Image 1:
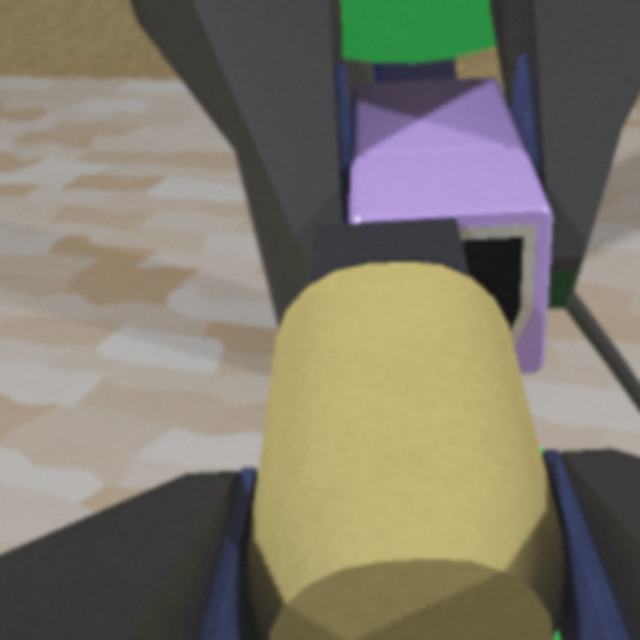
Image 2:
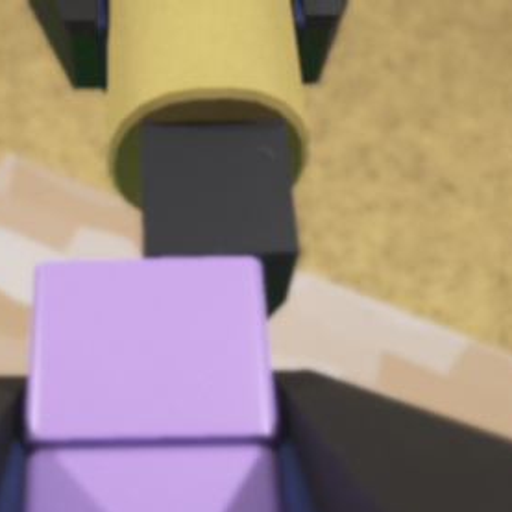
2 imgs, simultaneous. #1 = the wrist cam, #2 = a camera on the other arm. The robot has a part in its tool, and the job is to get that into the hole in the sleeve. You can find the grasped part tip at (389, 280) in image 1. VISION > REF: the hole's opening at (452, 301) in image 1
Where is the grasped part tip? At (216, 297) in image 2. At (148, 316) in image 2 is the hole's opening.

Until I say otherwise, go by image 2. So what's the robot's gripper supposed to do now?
Move the part 6.1 mm to the left and 2.1 mm further from the camera. Then push it straight in.
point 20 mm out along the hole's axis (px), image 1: (471, 412)
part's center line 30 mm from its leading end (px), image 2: (200, 58)
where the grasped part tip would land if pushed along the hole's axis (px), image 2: (216, 298)
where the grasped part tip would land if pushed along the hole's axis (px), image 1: (389, 280)
